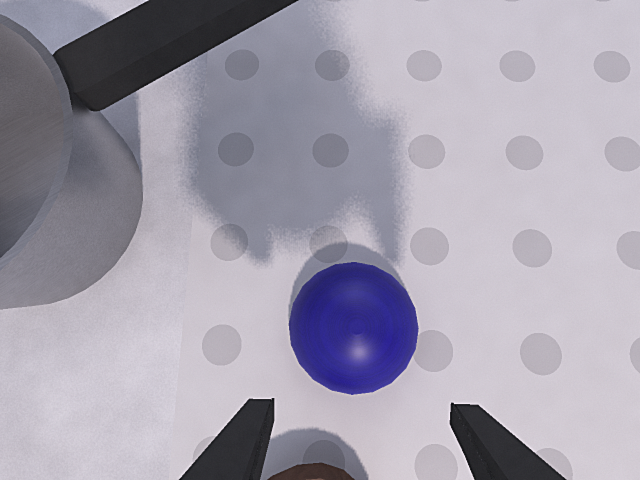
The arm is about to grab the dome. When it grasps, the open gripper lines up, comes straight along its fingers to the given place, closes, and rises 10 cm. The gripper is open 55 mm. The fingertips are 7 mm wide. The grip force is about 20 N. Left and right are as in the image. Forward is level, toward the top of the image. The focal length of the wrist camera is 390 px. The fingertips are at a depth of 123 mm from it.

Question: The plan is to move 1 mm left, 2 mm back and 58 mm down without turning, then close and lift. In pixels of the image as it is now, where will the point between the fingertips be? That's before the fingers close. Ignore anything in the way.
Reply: [349, 385]

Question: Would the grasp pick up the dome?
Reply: No
